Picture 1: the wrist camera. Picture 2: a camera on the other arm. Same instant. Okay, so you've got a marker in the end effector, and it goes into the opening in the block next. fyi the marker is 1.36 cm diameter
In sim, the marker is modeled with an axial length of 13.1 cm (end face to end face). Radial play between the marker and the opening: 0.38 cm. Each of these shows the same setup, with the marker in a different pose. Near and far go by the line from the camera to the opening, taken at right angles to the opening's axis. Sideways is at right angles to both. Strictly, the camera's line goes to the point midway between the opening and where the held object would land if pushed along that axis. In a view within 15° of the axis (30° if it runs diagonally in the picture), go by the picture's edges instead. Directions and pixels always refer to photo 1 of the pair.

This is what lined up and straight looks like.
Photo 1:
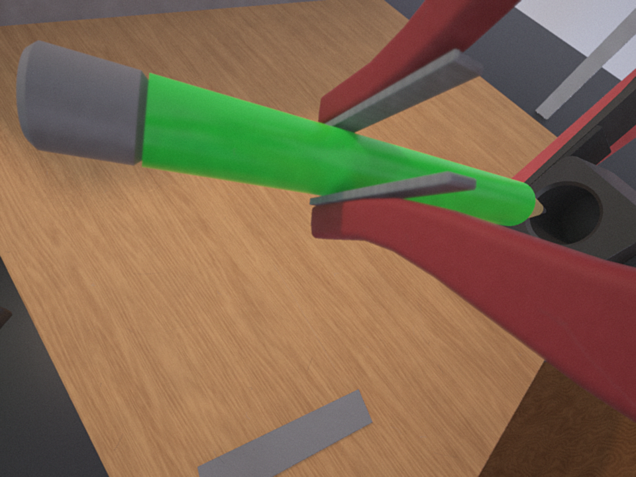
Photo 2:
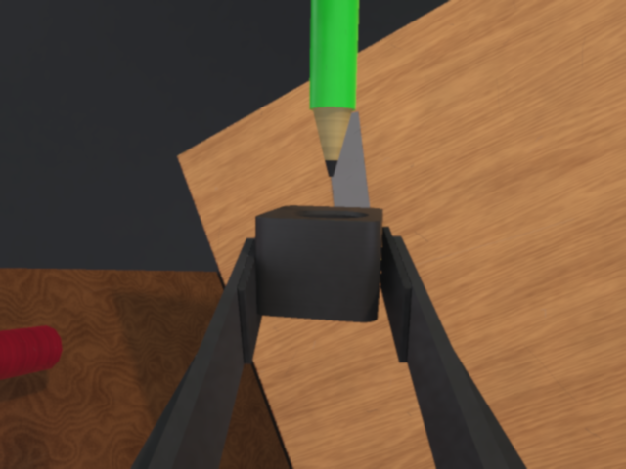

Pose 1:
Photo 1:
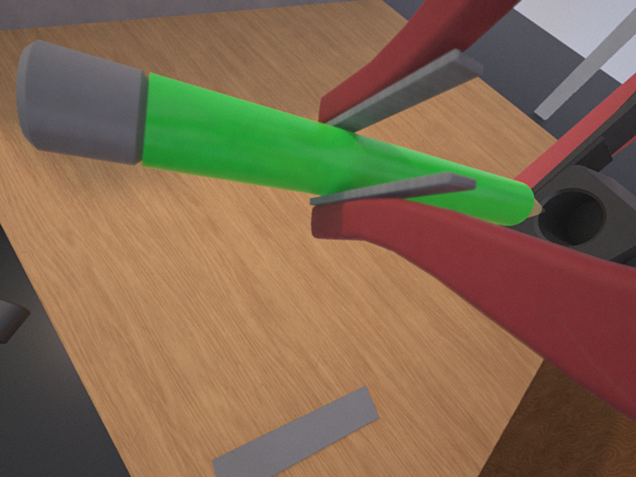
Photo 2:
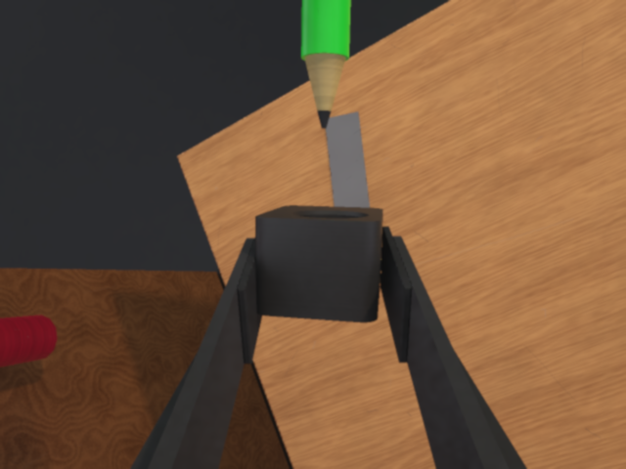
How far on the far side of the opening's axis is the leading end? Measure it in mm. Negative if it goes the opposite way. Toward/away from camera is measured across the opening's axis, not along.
-3.0

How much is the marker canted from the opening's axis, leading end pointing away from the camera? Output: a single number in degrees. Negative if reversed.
+0.1
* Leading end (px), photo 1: (542, 210)

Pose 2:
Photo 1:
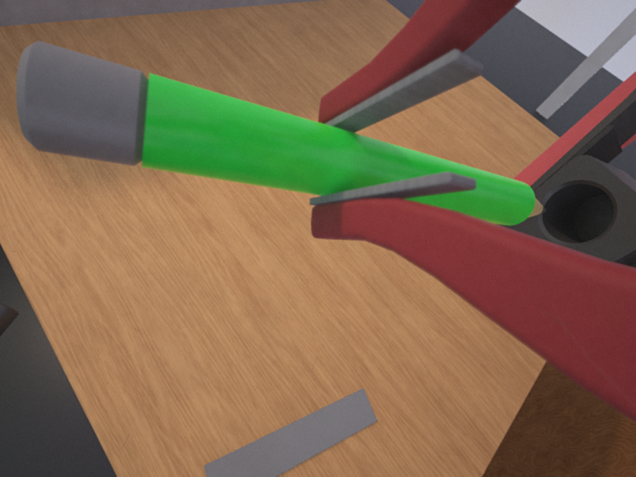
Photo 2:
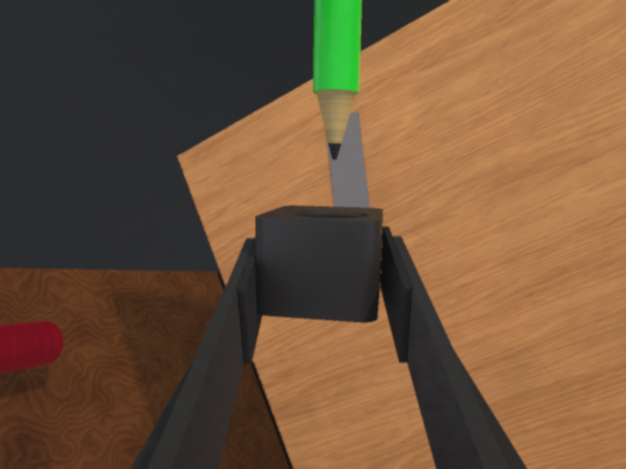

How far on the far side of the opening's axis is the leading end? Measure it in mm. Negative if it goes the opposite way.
+1.7

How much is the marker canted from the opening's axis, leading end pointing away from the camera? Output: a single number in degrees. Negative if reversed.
+0.1
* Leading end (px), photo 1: (543, 210)

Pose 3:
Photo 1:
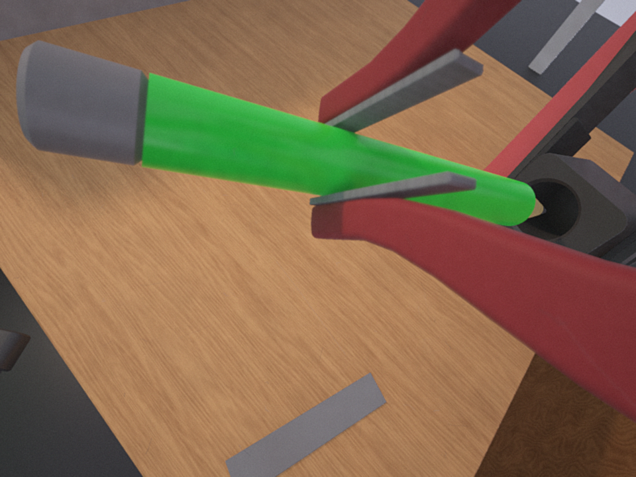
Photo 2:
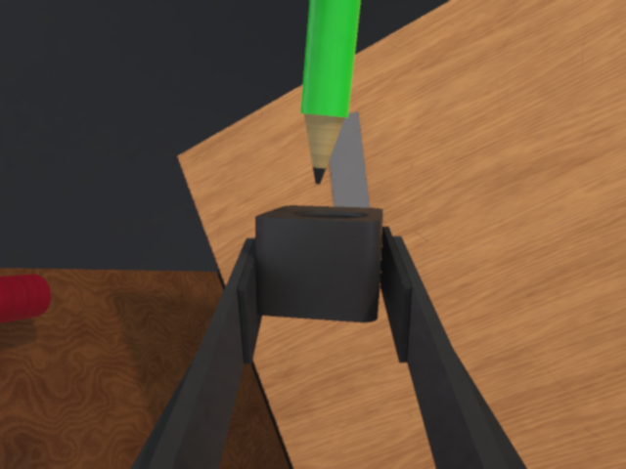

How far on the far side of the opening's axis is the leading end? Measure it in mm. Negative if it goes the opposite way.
-5.0

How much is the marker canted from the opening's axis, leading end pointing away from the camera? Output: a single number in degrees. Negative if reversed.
0.0
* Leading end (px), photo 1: (544, 211)

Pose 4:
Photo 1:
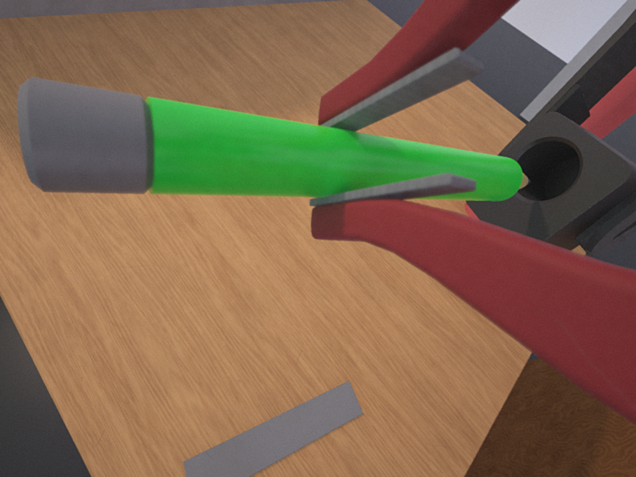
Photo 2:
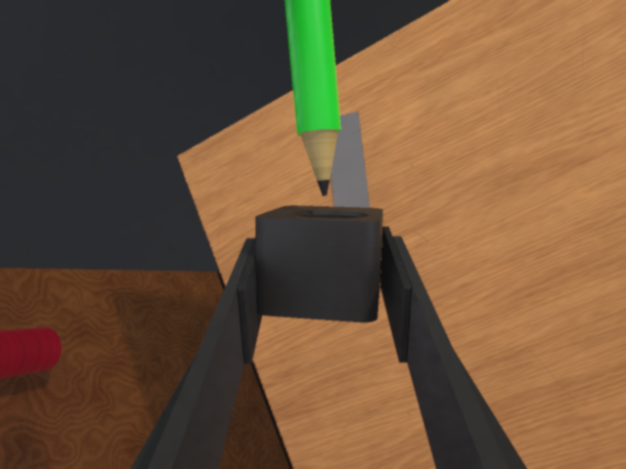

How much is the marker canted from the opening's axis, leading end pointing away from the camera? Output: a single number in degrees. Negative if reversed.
+5.3
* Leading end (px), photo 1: (528, 181)

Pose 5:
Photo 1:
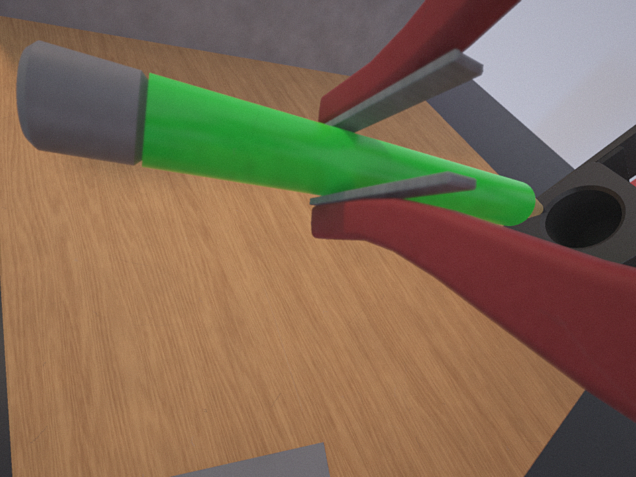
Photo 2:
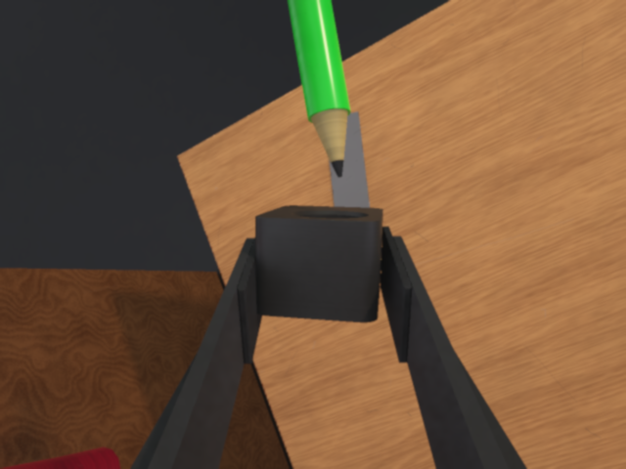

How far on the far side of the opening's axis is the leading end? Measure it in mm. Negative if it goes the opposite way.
+2.5

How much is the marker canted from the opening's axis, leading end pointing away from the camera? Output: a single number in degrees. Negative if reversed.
+12.0
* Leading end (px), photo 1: (544, 211)
